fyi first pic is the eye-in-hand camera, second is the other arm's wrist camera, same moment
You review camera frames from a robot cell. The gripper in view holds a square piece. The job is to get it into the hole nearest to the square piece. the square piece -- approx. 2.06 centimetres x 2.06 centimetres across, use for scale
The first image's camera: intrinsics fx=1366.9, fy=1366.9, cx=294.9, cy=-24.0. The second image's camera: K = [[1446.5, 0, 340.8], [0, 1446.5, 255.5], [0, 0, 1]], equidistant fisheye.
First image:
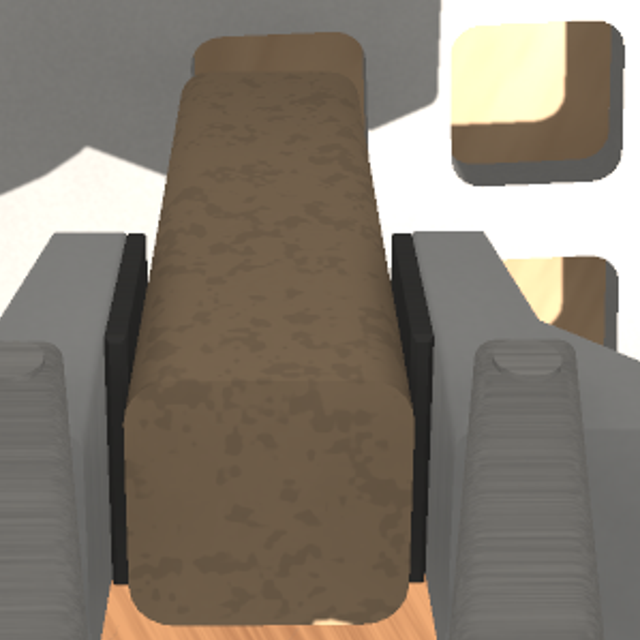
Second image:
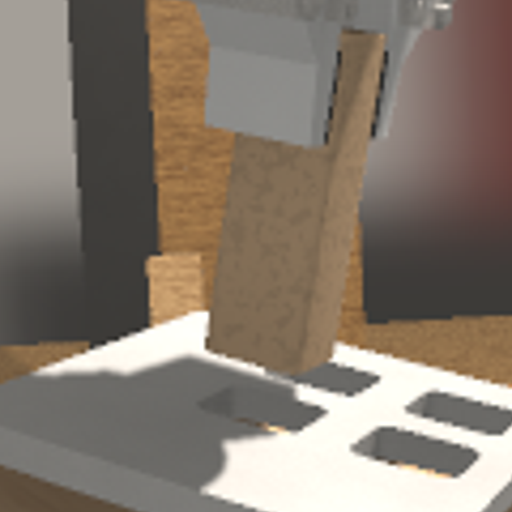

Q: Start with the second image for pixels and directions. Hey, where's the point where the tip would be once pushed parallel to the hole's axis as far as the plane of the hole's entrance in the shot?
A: (260, 410)

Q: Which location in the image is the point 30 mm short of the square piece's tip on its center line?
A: (292, 202)

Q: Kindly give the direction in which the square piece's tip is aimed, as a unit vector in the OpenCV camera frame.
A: [-0.16, 0.97, 0.20]

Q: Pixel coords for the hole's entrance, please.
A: (263, 408)

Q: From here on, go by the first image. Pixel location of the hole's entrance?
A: (280, 116)

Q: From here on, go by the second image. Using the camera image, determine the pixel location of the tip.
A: (269, 352)

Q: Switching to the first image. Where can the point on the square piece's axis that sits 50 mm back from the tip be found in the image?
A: (269, 397)

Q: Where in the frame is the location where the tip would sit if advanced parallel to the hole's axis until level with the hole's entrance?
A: (269, 117)

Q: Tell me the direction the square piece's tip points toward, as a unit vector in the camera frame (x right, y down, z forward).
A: [-0.02, -0.27, 0.96]

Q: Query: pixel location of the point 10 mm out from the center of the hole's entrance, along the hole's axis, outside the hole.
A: (281, 148)

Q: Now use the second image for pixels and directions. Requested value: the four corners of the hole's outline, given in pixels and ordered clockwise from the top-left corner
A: (189, 406), (237, 382), (334, 410), (292, 436)

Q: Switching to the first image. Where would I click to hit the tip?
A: (269, 154)

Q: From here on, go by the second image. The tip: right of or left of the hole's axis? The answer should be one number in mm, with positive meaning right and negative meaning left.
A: -0.5

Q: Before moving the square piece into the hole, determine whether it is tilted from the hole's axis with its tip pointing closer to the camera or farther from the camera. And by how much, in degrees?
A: 0°

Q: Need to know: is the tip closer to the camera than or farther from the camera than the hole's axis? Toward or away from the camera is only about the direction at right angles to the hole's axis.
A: Closer

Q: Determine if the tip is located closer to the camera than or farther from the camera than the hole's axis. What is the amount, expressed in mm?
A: Closer, 1.3 mm

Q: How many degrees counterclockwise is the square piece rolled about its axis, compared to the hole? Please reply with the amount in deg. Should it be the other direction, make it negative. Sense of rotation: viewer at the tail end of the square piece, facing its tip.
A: -3

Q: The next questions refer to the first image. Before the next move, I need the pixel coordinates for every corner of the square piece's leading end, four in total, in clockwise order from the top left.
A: (179, 71), (359, 71), (355, 234), (182, 235)

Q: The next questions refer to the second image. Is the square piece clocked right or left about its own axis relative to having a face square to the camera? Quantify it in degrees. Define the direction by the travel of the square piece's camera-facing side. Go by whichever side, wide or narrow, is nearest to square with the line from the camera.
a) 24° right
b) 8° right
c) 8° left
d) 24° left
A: d

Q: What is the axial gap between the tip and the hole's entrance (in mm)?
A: 11.8 mm

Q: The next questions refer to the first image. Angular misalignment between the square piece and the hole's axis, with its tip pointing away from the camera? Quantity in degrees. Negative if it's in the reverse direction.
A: 0
